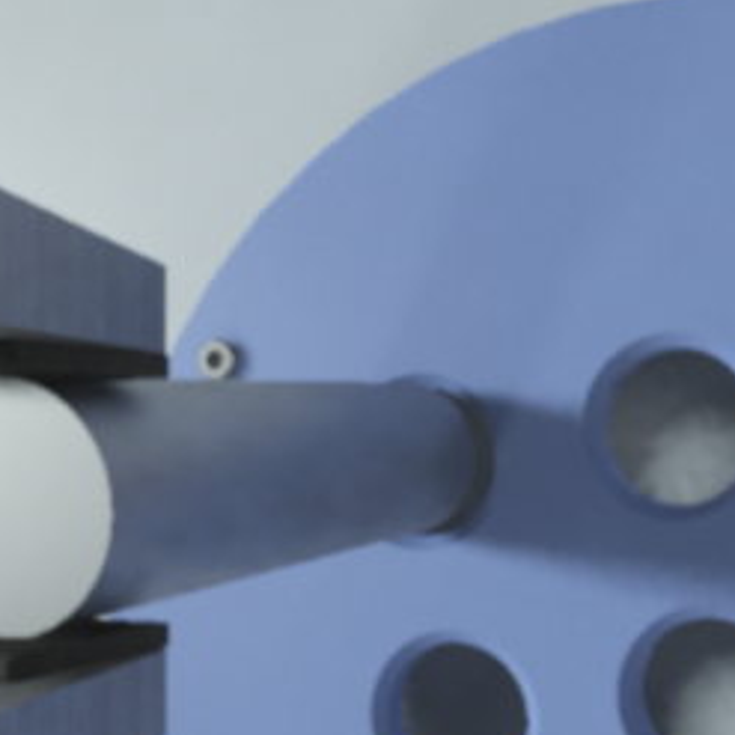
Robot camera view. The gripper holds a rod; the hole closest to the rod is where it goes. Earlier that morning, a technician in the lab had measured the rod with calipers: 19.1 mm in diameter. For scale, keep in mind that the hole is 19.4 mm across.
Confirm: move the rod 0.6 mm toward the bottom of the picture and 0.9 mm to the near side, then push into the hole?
No. Tilt the rod's rear end 2.2 degrees toward the top of the picture, pivoting on its tip. Then make that move, and guide it straight in.
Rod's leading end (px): x=403, y=457
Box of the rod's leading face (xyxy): [334, 382, 474, 532]
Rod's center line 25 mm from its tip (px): x=321, y=468
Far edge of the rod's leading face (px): x=334, y=459
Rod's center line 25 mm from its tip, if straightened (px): x=316, y=459
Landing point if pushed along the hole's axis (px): x=413, y=457
